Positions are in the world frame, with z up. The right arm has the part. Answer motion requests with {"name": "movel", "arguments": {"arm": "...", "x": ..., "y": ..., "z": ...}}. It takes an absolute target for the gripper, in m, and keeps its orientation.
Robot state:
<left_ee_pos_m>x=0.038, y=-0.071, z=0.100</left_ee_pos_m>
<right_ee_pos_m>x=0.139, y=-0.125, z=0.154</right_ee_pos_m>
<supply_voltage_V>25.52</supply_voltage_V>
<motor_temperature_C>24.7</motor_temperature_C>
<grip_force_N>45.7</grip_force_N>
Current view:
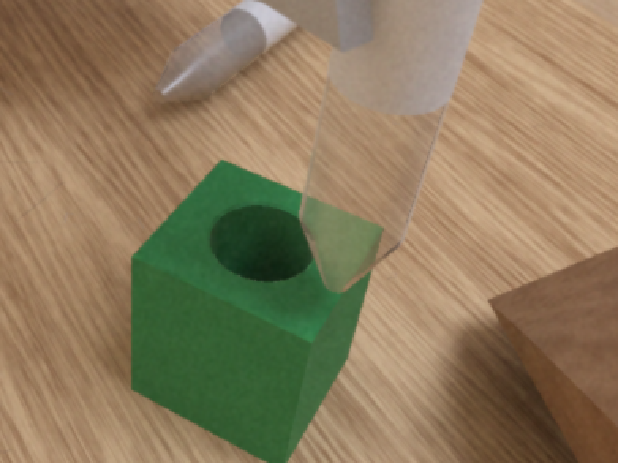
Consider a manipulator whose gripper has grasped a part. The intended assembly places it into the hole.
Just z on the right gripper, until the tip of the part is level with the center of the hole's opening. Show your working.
Now at x=0.139, y=-0.125, z=0.154
Move by x=0.000, y=0.000, z=-0.006
x: 0.139 + 0.000 = 0.139
y: -0.125 + 0.000 = -0.125
z: 0.154 - 0.006 = 0.148
Final answer: {"name": "movel", "arguments": {"arm": "right", "x": 0.139, "y": -0.125, "z": 0.148}}
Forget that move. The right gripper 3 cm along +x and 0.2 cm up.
{"name": "movel", "arguments": {"arm": "right", "x": 0.169, "y": -0.125, "z": 0.156}}
